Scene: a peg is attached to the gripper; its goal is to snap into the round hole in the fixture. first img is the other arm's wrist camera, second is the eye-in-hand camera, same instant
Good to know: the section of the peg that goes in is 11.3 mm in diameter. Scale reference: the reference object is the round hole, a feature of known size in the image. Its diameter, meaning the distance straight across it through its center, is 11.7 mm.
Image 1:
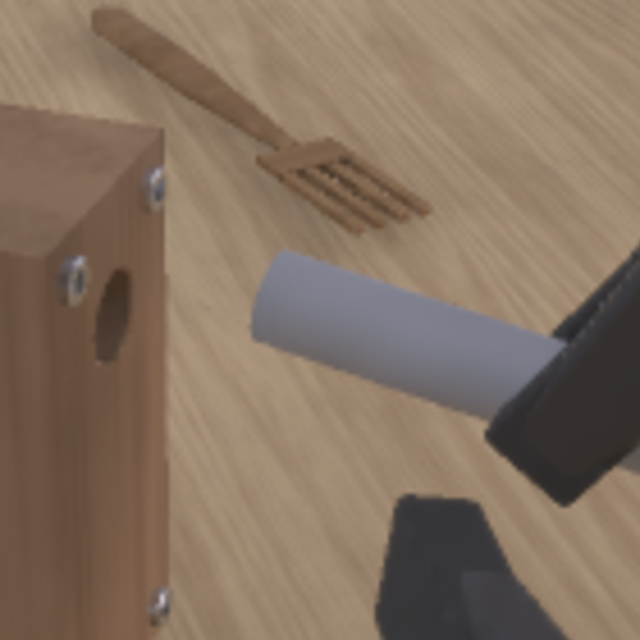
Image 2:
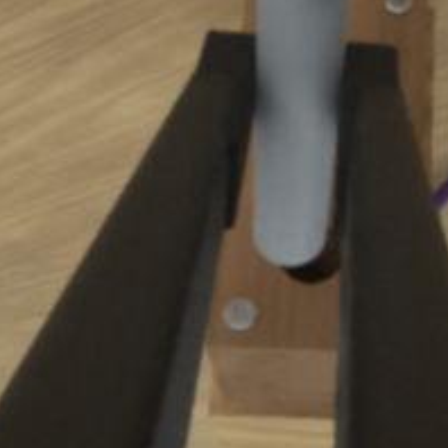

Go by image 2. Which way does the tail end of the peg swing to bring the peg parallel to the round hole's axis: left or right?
Left
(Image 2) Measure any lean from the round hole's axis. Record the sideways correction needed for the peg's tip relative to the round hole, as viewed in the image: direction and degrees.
Right, 5°
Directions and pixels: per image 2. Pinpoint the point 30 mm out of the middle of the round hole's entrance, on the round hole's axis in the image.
(304, 172)
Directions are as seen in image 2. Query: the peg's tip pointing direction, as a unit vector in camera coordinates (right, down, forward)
[-0.11, 0.60, 0.79]
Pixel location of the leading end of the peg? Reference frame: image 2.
(289, 234)
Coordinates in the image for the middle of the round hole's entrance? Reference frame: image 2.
(311, 251)
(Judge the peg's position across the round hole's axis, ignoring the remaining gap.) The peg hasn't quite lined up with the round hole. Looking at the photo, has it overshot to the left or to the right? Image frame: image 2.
It has overshot to the left.
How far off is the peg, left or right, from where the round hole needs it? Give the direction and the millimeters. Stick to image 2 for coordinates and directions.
3.3 mm left
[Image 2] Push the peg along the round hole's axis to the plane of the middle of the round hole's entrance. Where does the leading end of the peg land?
(295, 280)
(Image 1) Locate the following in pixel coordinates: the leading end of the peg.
(270, 295)
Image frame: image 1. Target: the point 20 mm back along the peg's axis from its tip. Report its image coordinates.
(428, 349)
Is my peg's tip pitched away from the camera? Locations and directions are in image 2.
No.
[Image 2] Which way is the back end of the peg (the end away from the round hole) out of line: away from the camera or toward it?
Away from the camera
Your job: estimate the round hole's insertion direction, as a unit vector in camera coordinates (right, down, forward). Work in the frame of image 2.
[-0.03, 0.51, 0.86]
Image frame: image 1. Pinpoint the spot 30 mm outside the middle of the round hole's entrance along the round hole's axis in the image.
(351, 362)
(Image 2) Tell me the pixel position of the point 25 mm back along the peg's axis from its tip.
(295, 143)
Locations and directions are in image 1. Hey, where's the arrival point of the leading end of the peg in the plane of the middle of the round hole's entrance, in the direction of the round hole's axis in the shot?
(121, 269)
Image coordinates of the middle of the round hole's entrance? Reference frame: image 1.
(115, 317)
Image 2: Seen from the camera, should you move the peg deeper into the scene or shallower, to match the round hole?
Deeper
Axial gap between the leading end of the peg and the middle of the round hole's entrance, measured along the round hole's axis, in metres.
0.0191 m
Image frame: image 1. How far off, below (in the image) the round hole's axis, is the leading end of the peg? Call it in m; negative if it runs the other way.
-0.0059
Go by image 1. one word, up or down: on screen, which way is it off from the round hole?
up
